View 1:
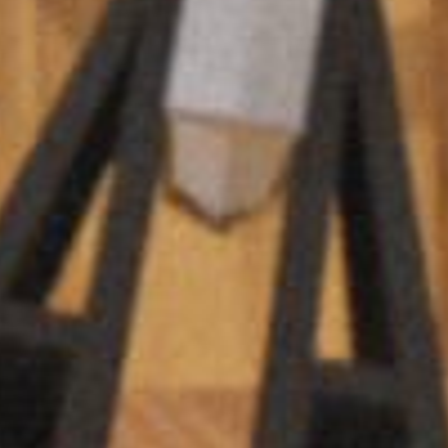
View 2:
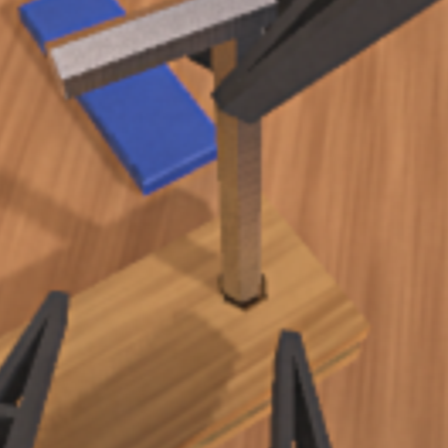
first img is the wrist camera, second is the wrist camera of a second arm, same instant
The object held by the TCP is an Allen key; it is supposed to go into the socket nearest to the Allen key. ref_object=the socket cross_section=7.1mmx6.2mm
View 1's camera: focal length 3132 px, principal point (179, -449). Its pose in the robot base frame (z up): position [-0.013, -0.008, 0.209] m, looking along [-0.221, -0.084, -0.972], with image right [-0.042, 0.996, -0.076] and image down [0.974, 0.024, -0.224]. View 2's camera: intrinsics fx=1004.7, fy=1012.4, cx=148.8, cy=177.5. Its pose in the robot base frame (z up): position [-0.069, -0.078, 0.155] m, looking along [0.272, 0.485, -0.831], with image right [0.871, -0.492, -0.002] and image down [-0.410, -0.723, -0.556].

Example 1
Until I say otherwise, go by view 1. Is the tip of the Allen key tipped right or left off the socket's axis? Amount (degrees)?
Left, 4°

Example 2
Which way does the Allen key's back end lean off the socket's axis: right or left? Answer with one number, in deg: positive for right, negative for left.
4

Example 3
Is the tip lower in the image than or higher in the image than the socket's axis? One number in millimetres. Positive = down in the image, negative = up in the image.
0.0

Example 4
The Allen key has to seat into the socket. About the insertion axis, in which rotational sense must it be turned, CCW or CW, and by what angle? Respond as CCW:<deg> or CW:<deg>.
CCW:10

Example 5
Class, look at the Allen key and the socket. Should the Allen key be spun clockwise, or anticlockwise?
anticlockwise

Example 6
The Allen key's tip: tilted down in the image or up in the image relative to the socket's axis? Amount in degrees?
Down, 3°
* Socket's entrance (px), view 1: (224, 165)
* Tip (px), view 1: (226, 165)
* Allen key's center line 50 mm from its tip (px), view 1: (241, 75)
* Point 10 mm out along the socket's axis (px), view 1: (213, 159)
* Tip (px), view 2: (242, 285)
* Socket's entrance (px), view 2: (242, 287)
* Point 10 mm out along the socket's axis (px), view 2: (247, 256)
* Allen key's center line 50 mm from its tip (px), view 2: (238, 74)
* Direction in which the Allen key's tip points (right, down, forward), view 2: [0.08, 0.59, 0.81]
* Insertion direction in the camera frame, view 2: [0.00, 0.56, 0.83]
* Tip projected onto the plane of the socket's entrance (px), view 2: (242, 286)
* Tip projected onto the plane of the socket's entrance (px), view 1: (226, 166)
